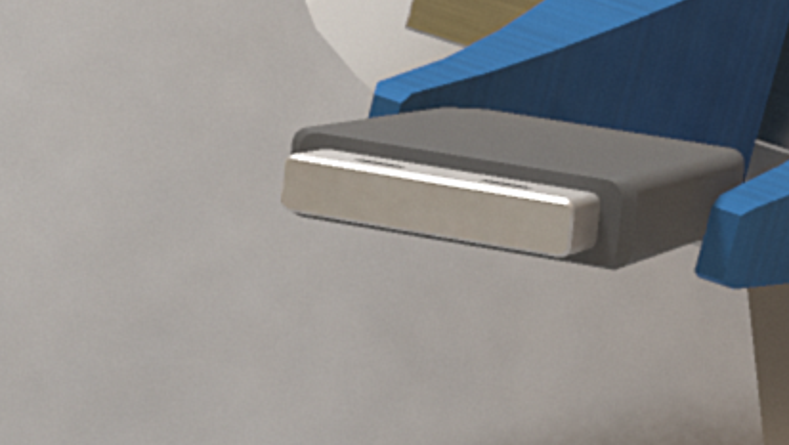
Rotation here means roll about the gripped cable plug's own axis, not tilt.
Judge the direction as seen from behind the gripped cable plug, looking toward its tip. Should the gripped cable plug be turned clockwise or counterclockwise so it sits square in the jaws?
Counterclockwise
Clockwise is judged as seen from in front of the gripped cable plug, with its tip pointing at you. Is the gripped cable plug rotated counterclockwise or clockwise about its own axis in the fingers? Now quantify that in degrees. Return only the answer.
Counterclockwise, 9 deg
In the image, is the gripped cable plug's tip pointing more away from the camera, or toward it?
Toward
